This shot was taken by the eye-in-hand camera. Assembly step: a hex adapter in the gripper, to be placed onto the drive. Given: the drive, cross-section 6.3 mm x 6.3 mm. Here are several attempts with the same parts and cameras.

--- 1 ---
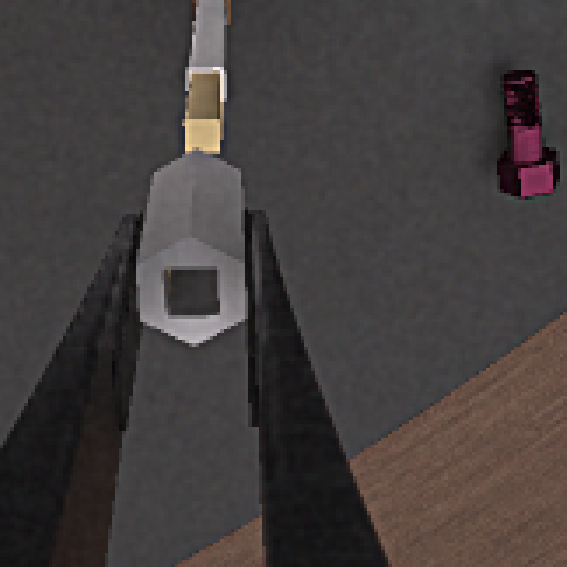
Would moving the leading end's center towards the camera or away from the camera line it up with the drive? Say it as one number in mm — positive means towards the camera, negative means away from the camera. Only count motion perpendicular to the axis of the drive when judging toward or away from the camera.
0.0
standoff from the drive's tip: 27.5 mm

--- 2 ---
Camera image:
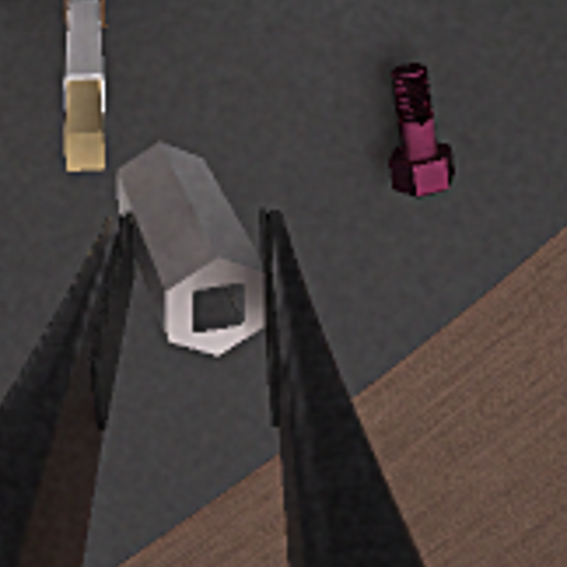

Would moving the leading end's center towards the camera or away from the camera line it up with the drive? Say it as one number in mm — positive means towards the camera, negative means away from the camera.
2.4
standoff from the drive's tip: 12.2 mm

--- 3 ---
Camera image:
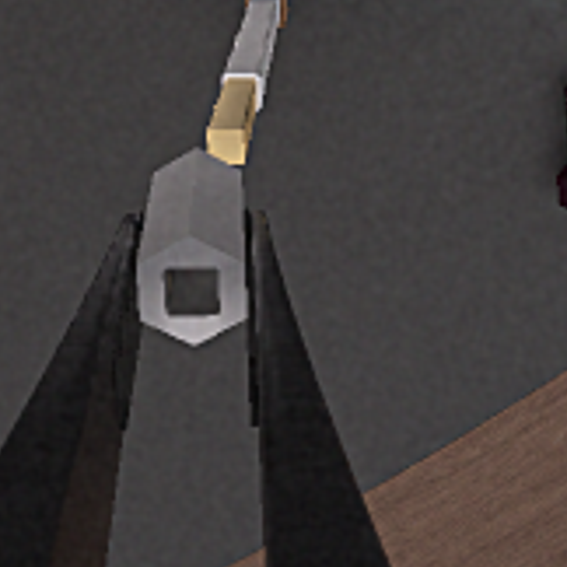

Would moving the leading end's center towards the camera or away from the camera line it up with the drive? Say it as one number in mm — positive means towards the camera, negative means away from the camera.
0.6
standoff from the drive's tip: 21.8 mm

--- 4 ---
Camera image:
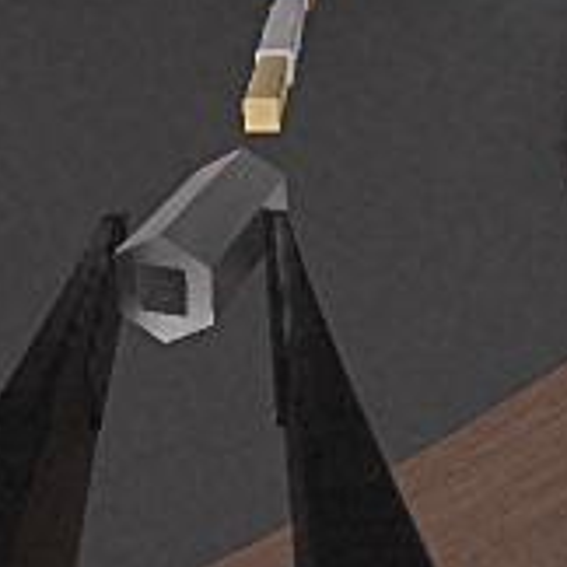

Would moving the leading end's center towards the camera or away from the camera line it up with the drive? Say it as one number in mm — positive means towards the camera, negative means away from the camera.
1.9
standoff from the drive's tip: 32.9 mm

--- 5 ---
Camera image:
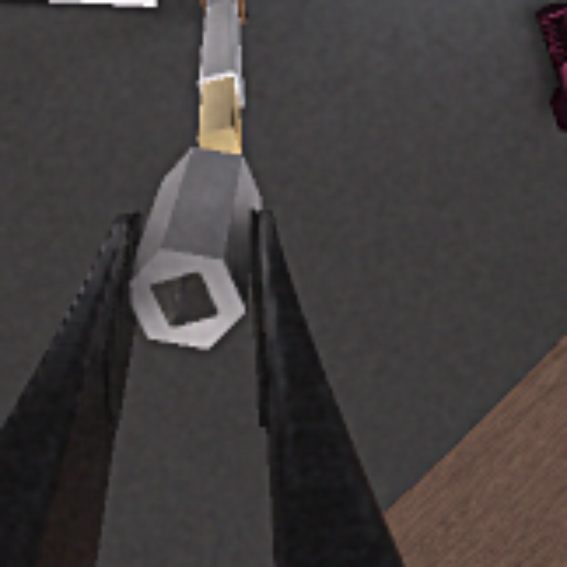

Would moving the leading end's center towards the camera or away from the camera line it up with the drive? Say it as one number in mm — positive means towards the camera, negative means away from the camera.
0.4
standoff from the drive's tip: 17.6 mm

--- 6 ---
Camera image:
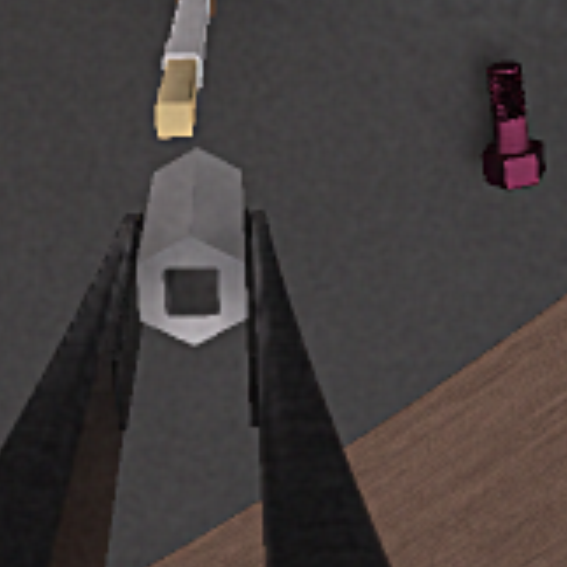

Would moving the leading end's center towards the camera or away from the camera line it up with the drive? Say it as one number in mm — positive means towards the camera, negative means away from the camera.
1.6
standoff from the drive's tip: 29.6 mm

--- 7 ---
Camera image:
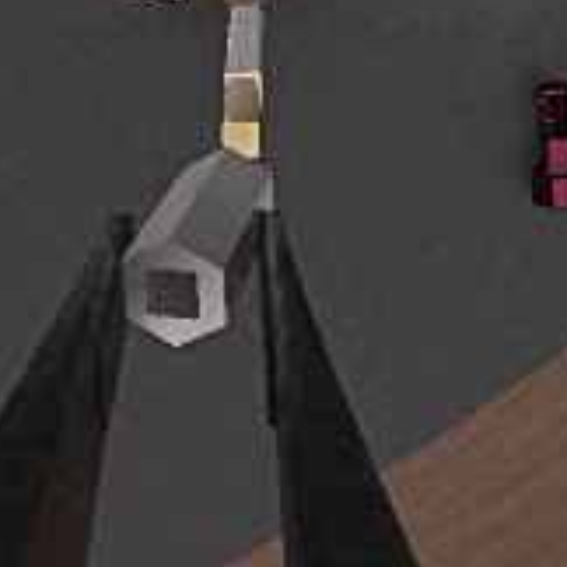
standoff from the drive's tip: 26.0 mm
